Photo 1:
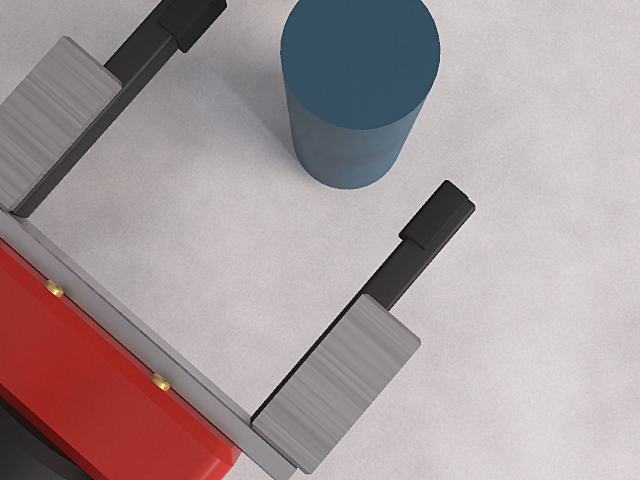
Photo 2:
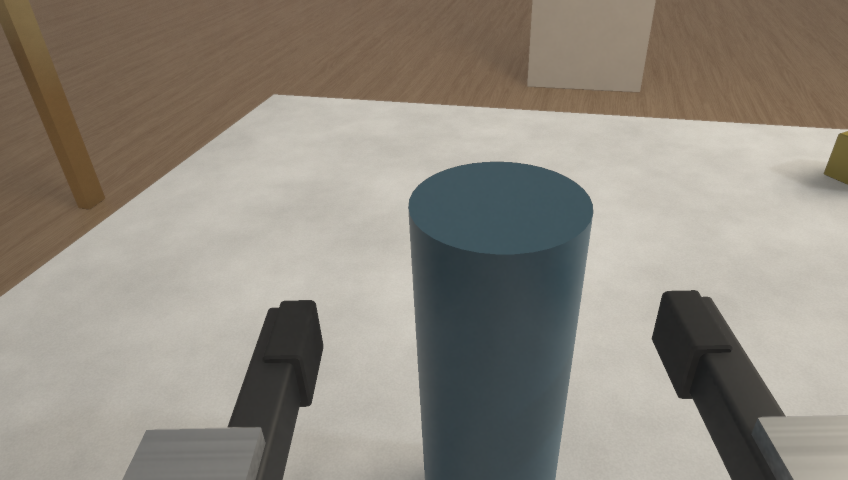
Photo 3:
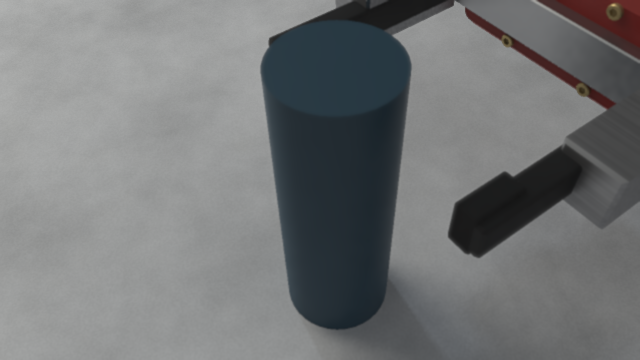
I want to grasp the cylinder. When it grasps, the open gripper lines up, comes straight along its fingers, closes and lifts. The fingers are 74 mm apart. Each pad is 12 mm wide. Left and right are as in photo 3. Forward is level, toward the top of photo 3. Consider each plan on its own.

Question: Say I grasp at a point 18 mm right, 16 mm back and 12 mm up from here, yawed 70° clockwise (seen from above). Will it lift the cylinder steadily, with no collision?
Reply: No.

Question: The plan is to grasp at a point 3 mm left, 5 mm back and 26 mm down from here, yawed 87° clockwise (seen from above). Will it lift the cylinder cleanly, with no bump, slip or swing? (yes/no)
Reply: yes

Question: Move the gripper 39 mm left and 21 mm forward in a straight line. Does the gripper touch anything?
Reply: Yes

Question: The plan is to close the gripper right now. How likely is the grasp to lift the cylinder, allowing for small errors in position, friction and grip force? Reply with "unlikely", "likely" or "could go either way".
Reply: could go either way

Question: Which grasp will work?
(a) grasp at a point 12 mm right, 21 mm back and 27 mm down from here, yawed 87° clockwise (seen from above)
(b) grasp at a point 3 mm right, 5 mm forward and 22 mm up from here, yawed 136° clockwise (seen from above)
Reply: (b)
